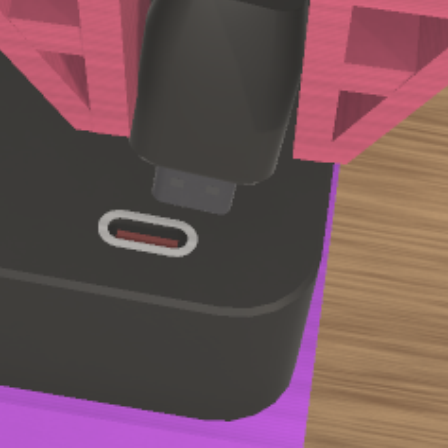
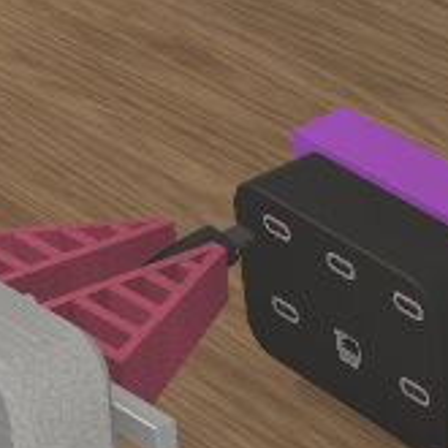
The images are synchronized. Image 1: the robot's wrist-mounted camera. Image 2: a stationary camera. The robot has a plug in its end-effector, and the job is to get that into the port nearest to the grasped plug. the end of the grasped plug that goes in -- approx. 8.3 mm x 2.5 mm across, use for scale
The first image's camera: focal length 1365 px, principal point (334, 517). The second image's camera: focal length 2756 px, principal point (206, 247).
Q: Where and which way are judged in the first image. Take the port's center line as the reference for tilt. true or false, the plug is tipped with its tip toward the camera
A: true
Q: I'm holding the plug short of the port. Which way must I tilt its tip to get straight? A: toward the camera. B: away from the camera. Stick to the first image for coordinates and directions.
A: B
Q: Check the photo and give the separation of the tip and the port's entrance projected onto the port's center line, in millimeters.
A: 6 mm
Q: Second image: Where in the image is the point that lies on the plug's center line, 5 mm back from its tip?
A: (230, 239)
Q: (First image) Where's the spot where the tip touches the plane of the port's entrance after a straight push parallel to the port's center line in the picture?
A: (187, 240)
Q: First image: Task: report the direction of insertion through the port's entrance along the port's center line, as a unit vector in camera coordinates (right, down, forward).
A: [-0.16, 0.45, 0.88]
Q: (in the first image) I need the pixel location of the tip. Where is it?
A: (191, 201)
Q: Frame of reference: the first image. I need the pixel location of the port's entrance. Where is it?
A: (147, 233)
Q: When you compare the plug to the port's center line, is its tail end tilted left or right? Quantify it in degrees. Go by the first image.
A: right, 5 degrees
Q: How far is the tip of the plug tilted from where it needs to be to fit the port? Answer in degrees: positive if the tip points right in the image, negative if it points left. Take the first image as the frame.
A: -5°
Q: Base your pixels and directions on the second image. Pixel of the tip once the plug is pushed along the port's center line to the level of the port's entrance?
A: (266, 221)
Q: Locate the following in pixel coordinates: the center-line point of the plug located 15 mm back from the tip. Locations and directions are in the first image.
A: (215, 88)
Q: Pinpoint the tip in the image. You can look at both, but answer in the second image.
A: (246, 231)
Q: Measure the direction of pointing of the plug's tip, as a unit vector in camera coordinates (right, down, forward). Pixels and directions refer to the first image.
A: [-0.24, 0.53, 0.81]
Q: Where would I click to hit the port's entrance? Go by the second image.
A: (277, 227)
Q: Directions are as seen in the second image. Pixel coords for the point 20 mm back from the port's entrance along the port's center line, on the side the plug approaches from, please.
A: (213, 257)
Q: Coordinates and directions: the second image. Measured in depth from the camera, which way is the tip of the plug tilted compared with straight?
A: Toward the camera
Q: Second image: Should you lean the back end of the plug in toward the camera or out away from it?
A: toward
